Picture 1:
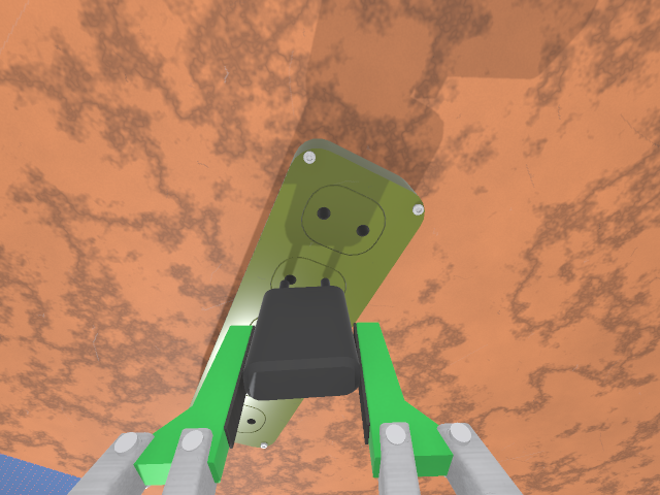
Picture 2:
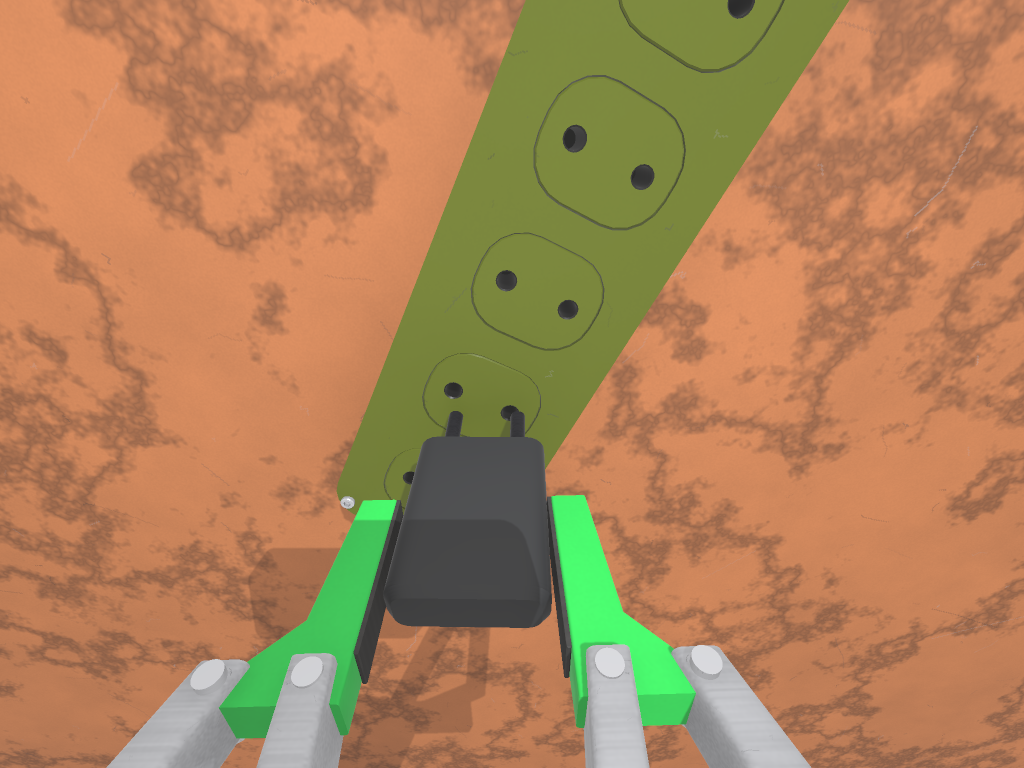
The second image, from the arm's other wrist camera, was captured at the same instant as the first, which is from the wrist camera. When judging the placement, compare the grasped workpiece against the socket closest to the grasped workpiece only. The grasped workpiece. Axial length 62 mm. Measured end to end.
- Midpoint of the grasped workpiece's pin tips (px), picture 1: (305, 282)
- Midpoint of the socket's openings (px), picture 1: (308, 286)
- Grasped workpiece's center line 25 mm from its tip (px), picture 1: (304, 311)
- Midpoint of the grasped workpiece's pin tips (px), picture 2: (487, 415)
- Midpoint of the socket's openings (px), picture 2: (482, 402)
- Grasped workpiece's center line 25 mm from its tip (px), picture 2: (481, 475)
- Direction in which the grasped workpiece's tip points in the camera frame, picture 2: [0.02, -0.58, 0.81]
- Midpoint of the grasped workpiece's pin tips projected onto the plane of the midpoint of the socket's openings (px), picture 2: (487, 412)
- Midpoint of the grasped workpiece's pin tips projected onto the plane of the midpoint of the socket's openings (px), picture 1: (305, 280)

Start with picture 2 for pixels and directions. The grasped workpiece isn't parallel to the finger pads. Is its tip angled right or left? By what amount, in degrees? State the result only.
2.5° right

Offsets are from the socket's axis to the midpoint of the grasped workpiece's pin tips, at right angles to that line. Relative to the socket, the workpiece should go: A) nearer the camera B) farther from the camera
A

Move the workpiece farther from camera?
No

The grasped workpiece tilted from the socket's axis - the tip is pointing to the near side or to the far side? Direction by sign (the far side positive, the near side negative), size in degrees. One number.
-7.3

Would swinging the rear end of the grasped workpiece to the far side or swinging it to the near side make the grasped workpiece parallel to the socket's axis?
Near side

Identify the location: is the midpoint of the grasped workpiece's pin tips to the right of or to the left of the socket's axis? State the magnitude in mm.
2 mm right

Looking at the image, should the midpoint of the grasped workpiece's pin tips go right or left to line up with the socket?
Left

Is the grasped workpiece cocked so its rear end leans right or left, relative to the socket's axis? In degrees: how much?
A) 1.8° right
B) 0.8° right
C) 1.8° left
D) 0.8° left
C

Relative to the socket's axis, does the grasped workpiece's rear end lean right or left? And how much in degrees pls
1.8° left

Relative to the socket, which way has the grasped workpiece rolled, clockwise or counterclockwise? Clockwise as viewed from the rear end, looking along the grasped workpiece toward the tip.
Counterclockwise

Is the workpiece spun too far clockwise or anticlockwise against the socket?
anticlockwise
